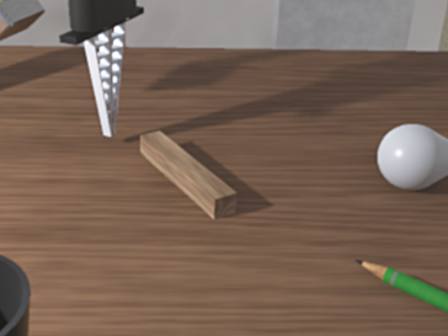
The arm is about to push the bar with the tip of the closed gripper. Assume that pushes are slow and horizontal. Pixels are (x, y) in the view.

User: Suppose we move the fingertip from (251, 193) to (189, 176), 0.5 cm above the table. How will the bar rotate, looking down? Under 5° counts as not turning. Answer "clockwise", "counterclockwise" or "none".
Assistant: clockwise
